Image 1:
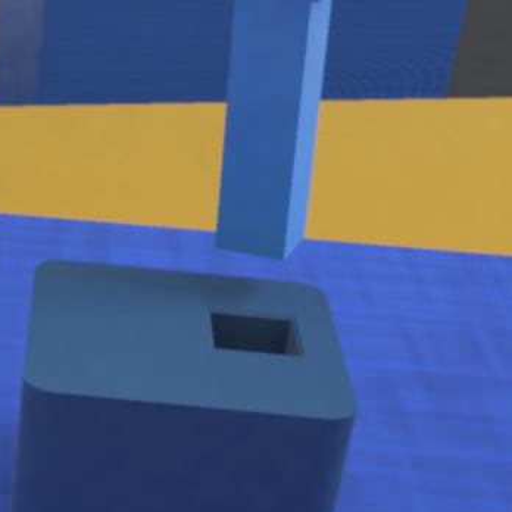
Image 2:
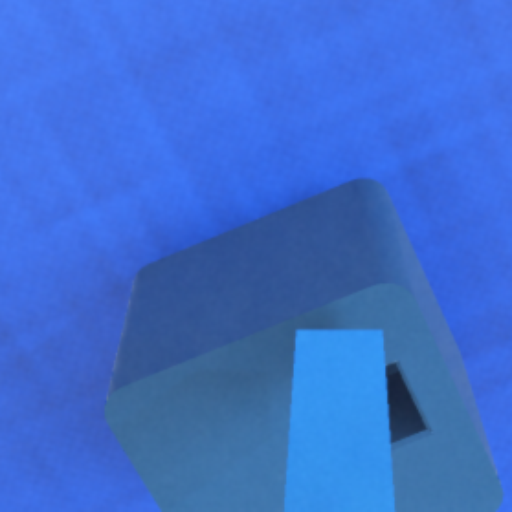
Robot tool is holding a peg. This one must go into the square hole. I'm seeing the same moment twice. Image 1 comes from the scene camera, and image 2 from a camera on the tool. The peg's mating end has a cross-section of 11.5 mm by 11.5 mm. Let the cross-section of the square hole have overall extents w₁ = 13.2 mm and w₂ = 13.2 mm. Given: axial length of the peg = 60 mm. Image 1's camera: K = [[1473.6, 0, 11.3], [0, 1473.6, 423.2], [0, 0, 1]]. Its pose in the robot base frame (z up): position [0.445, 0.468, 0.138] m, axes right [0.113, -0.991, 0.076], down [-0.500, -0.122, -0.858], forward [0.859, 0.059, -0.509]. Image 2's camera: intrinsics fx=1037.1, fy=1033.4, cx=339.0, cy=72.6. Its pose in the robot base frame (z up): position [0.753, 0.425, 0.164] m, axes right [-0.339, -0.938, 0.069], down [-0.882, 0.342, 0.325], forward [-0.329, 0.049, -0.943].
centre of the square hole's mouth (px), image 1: (254, 331)
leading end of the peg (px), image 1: (259, 242)
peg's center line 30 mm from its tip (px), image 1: (277, 60)
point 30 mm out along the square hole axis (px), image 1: (286, 149)
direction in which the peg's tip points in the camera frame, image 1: [-0.01, 0.87, 0.49]
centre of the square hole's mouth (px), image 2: (371, 415)
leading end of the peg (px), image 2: (339, 366)
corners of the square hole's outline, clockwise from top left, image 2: (313, 397), (395, 364), (428, 432), (347, 463)
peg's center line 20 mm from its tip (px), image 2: (339, 468)
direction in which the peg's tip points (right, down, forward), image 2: [0.00, -0.34, 0.94]
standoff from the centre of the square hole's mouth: 9 mm
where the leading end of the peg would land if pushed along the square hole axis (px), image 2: (335, 331)
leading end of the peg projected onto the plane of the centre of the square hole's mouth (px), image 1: (251, 289)

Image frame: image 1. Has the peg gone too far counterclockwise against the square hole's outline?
No

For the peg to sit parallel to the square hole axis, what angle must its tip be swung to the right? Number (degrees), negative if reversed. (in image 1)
-4

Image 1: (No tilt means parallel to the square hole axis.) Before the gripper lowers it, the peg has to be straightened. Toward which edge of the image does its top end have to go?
Right

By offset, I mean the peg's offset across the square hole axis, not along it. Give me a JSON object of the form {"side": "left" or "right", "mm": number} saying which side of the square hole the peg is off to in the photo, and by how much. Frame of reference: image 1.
{"side": "left", "mm": 2}

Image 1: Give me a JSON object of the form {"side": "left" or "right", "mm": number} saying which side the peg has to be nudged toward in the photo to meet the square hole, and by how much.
{"side": "right", "mm": 2}

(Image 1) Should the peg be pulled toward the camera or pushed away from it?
pulled

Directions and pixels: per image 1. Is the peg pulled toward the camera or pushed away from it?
pushed

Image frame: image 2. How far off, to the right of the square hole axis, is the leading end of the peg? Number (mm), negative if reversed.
-4
